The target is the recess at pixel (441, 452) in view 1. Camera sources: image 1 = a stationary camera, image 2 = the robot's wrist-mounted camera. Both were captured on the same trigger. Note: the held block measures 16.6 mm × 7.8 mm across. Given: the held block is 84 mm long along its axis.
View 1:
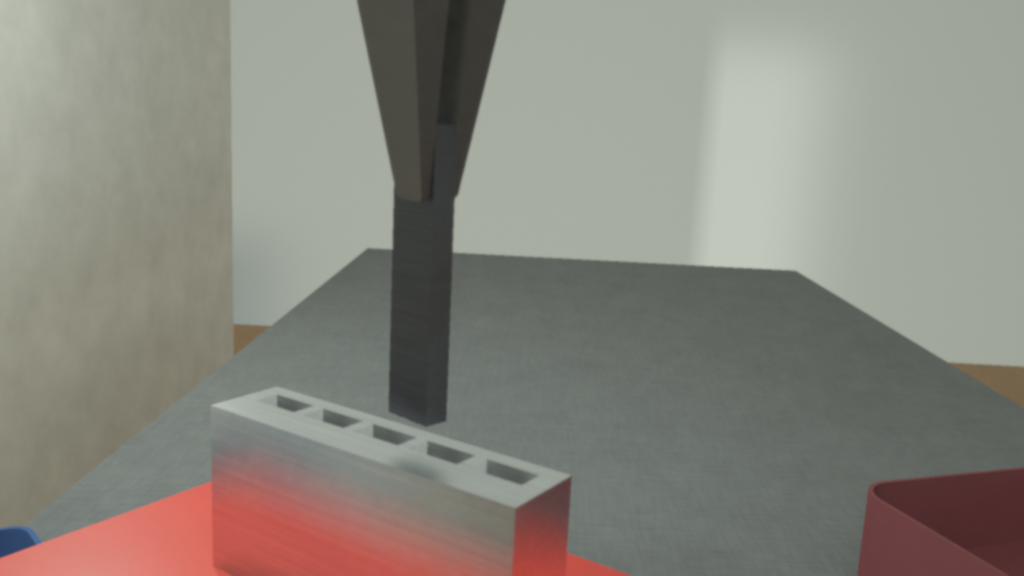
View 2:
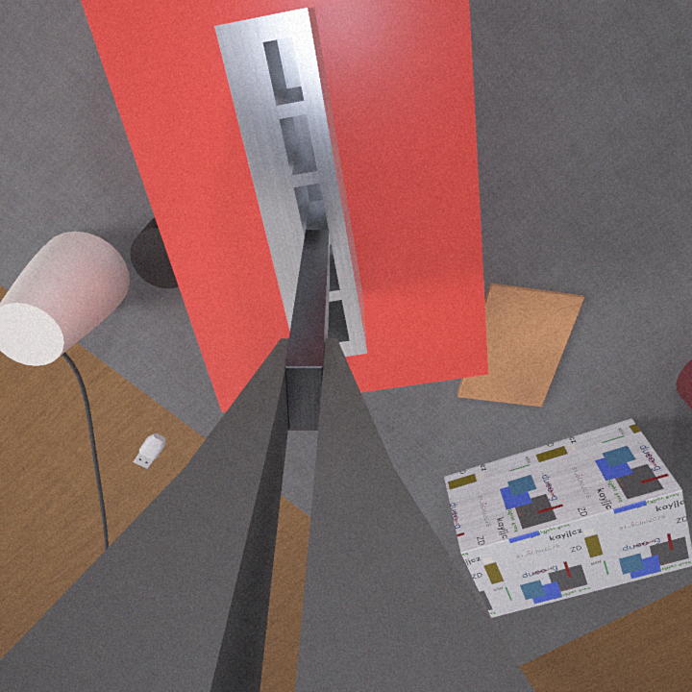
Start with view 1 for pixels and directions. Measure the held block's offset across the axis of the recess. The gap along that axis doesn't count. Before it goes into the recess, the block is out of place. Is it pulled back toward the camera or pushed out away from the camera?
Pushed out
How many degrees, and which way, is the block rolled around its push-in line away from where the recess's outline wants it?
10° clockwise.
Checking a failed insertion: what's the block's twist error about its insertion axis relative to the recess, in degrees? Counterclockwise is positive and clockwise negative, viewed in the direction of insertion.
-10°
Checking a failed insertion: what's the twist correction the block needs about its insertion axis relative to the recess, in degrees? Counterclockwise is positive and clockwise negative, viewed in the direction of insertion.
10°
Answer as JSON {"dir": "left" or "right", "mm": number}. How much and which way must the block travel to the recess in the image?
{"dir": "right", "mm": 7.3}
